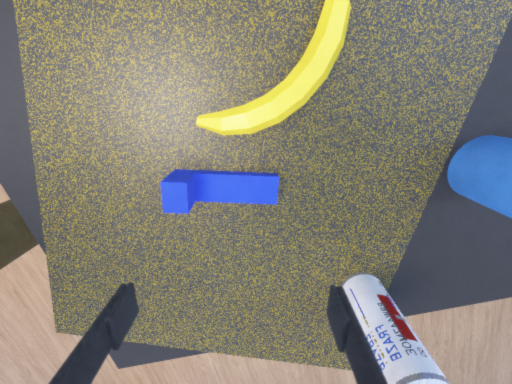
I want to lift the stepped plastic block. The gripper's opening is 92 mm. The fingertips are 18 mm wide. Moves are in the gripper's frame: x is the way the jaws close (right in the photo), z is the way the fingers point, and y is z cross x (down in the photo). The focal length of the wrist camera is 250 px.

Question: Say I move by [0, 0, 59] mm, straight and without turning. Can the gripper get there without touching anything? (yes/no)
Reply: yes

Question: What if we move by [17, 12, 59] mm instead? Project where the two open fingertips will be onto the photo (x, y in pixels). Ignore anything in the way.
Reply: [200, 249] and [327, 251]

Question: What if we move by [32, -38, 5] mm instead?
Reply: [200, 221] and [405, 223]

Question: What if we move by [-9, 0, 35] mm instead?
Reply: [147, 254] and [297, 256]

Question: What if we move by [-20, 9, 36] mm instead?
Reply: [133, 265] and [279, 266]
